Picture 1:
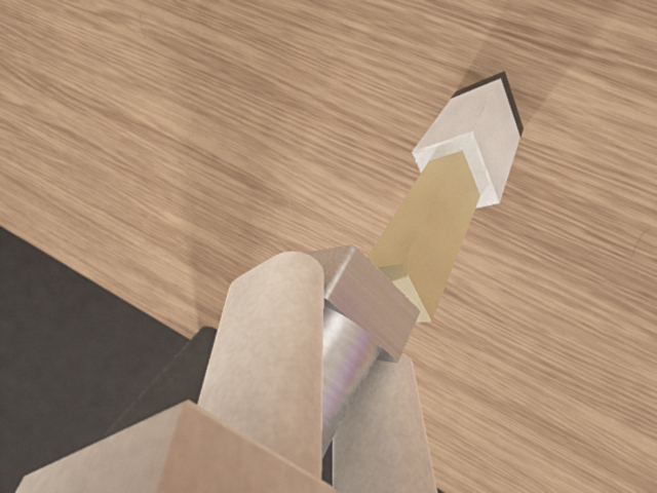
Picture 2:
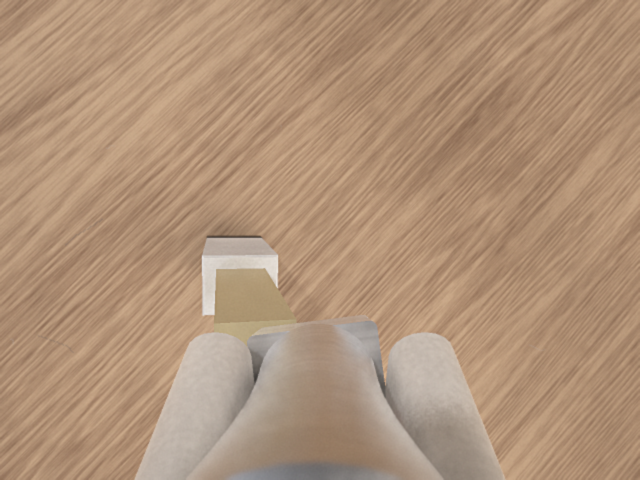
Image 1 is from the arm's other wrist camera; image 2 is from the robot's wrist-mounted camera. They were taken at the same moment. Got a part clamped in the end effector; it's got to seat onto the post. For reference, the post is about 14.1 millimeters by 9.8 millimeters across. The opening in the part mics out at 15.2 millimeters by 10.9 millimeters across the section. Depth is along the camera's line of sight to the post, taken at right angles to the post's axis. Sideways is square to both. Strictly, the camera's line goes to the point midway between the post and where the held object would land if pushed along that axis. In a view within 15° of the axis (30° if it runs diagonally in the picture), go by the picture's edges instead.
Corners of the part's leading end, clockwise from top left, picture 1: (303, 251), (354, 242), (423, 312), (367, 310)
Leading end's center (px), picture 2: (317, 364)
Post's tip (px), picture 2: (256, 348)
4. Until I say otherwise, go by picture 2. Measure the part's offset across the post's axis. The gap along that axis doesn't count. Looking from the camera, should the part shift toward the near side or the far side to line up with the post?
Near side
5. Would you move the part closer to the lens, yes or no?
Yes
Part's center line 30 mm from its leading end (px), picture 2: (316, 436)
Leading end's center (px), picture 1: (361, 280)
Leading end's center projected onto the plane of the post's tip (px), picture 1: (376, 257)
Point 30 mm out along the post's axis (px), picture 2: (282, 459)
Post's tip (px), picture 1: (394, 295)
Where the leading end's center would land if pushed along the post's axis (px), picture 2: (308, 348)
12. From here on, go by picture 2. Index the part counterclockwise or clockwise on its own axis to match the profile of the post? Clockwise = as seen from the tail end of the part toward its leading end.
Clockwise
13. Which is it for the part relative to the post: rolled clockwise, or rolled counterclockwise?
Counterclockwise
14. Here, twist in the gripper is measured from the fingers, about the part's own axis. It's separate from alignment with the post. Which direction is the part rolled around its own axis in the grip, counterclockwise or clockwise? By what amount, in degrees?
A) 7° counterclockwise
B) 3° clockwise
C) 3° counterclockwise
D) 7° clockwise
A
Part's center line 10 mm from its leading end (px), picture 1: (335, 330)
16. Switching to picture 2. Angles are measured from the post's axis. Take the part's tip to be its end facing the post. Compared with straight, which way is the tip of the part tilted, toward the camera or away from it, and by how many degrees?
Away from the camera, 17°
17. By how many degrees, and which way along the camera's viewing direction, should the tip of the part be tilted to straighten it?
17° toward the camera
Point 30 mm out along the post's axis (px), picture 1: (324, 433)
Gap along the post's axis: 7.0 mm
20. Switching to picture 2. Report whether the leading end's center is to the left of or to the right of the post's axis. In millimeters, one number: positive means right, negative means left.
8.4
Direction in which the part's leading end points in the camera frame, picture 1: [0.46, -0.77, 0.44]
